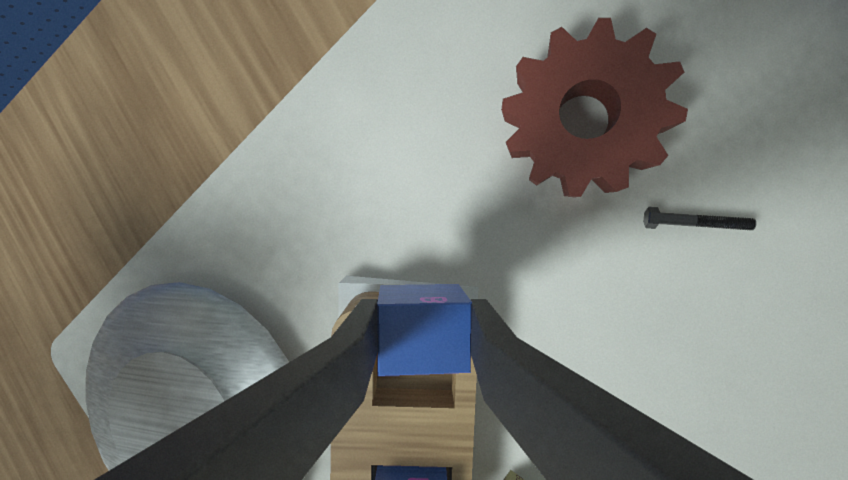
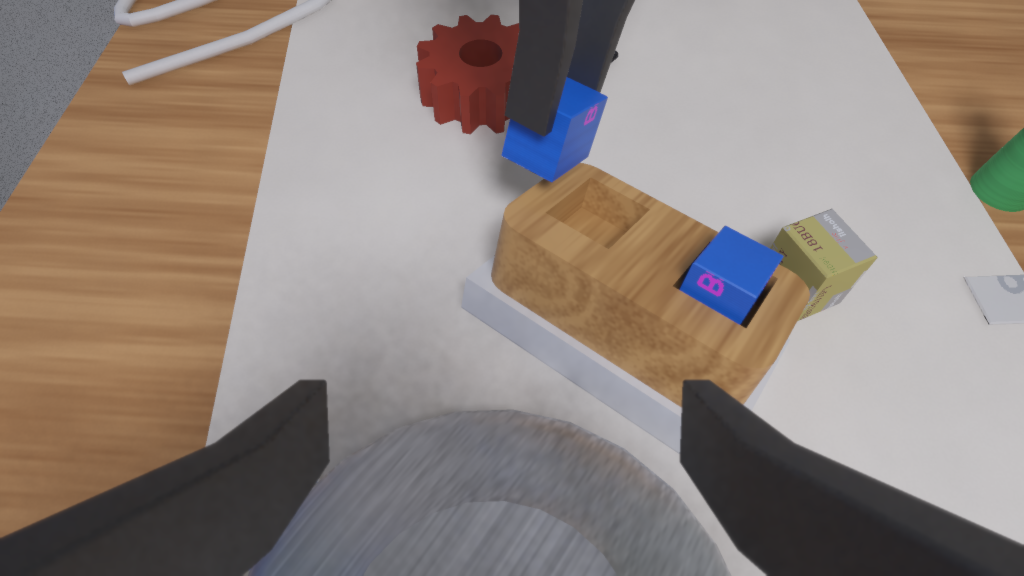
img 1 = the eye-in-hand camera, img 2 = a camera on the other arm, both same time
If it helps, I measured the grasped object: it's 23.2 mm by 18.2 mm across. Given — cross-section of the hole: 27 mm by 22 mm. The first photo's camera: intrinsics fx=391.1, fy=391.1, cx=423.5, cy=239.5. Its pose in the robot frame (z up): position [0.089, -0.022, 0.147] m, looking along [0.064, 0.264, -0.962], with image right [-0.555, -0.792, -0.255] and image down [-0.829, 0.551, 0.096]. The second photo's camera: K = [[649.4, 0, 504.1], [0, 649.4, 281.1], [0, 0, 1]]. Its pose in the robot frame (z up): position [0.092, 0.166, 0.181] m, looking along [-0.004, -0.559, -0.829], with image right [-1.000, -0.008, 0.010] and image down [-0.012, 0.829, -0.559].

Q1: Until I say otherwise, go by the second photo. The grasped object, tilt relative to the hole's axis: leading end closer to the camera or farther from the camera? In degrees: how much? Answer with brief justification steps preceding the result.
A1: If it were straight, the grasped object would be seen about 58° from end-on
It's seen about 62° from end-on
Its rear end leans 62 - 58 = 4° farther from the camera, so its leading end points closer to the camera
Final answer: closer, 4°

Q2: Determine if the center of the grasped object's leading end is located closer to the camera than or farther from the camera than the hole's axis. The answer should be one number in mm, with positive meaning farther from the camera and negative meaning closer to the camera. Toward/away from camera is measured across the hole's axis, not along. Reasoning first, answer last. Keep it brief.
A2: The second photo: leading end at (545,157), hole at (599,211)
The first photo: leading end at (419,313), hole at (414,375)
Let g be the gap along the axis, d the offset away from the second photo's camera, and s the offset to the right in the second photo
s ≈ -20.3 mm
In the second photo it looks 10.6 mm out along the axis: 0.82 g + 0.58 d + 0.04 s = 10.6
In the first photo it looks 0.6 mm across the axis (right is positive): 0.91 d + 0.4 s = 0.6
Solving: g = 7.1 mm, d = 9.6 mm
Final answer: 9.6

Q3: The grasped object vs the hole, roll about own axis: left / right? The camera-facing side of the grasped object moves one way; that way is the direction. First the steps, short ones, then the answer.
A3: Across its leading end, its midline runs from (522,145) to (569,169)
Matched to the hole, that would run from (522,145) to (568,170)
So it's rolled about 2° right
Final answer: right

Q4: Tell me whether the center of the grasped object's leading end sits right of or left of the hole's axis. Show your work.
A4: Leading end at (545,157), hole at (599,211)
Gap along the axis ≈ 7.0 mm
Pushed straight in, it lands at (540,176)
Its miss has a component of 65.6 px left
Scale that way ≈ 3.24 px/mm
Offset = 65.6 / 3.24 = 20.2 mm
Final answer: left

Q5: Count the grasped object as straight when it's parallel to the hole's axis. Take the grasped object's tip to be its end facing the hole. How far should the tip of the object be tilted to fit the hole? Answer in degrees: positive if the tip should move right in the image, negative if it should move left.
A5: +2°

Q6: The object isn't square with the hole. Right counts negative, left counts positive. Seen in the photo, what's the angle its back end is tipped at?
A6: -2°

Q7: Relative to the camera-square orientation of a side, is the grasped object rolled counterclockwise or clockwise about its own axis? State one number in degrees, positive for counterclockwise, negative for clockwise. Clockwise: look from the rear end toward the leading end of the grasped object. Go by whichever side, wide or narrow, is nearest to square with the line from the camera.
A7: -23
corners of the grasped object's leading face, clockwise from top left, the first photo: (381,286), (456,284), (456,340), (382,342)
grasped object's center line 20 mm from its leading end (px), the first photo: (424,337)
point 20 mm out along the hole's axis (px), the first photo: (412,408)
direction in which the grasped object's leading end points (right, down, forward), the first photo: [-0.07, -0.11, 0.99]
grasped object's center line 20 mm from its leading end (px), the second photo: (562,97)
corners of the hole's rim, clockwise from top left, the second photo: (545,212), (590,177), (650,209), (608,249)
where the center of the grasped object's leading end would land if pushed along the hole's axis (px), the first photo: (419,307)

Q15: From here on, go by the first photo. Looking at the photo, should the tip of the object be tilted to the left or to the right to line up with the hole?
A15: To the right.

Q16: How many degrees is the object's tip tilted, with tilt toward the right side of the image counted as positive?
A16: -4°
